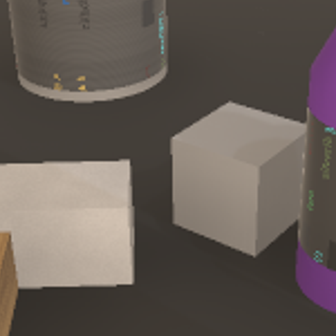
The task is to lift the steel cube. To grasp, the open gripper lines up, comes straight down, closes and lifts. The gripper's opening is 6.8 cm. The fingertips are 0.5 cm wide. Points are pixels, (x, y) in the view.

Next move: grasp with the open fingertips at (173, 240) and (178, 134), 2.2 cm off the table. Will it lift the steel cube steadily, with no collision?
No
